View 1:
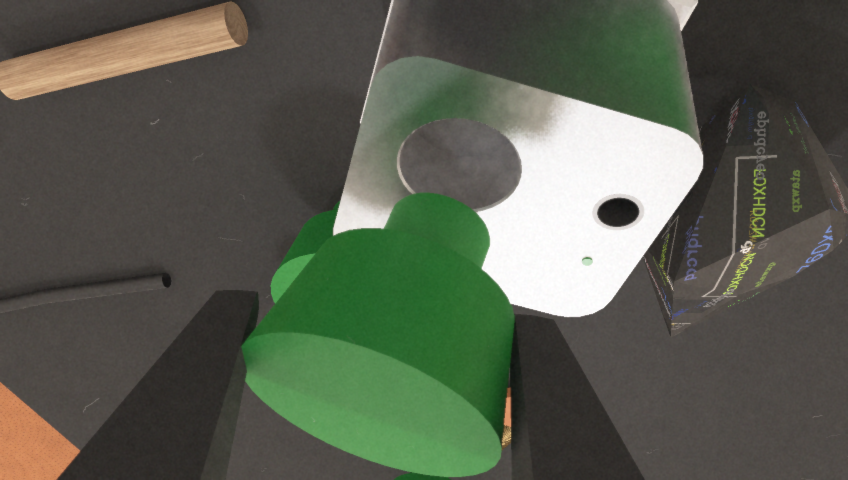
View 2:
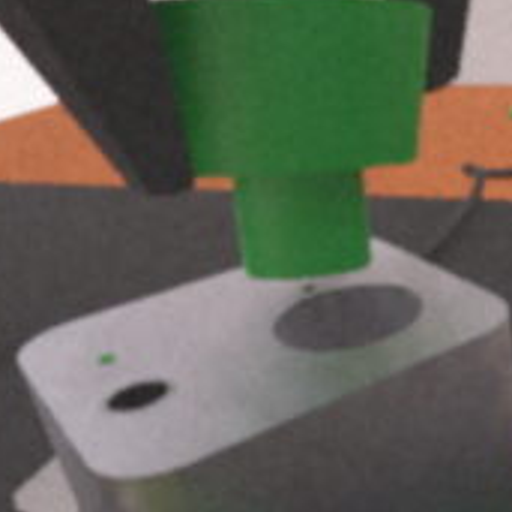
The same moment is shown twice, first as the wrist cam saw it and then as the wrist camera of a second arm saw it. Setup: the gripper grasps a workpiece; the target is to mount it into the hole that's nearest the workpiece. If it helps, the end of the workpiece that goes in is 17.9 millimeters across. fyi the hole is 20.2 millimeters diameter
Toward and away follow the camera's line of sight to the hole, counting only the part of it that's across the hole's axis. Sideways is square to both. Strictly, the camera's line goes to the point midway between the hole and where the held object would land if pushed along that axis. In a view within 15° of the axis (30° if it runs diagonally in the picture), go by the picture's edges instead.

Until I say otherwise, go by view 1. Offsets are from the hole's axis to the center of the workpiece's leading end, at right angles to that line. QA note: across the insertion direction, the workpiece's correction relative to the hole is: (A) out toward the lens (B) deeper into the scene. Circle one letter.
A
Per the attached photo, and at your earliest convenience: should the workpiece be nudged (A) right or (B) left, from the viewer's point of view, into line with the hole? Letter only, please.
A
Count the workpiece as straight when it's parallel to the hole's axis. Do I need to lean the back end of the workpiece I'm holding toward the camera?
Yes.
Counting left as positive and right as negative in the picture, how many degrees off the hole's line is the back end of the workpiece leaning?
11.6°
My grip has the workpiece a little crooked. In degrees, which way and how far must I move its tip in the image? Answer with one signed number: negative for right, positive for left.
11.6°
